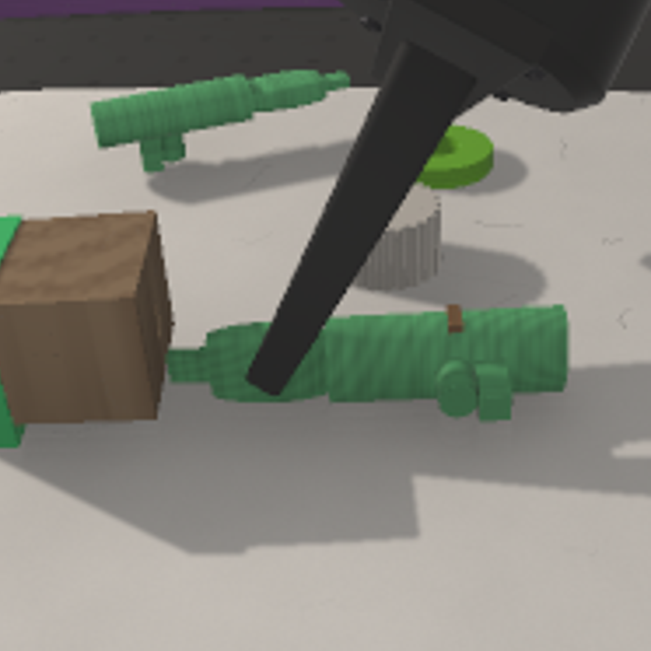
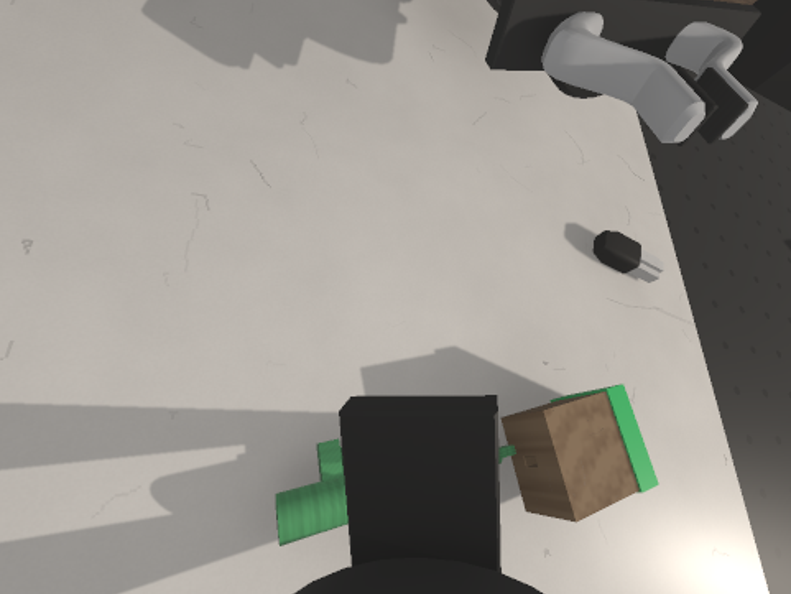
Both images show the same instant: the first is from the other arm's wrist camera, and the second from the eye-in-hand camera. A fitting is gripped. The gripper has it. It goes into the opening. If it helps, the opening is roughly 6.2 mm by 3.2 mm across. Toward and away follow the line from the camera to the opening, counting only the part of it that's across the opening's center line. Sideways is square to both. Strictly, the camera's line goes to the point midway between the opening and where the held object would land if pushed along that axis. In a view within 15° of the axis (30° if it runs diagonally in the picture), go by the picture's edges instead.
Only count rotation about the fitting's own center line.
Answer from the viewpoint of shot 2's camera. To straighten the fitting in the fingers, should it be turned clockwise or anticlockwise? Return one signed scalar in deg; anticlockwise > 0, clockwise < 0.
-28

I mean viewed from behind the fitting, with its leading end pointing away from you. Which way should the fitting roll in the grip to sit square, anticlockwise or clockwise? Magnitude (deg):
Clockwise, 28°

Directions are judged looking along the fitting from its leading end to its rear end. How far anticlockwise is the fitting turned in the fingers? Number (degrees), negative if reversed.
-28

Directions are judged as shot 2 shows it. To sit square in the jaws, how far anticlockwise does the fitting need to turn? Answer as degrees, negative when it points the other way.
-28
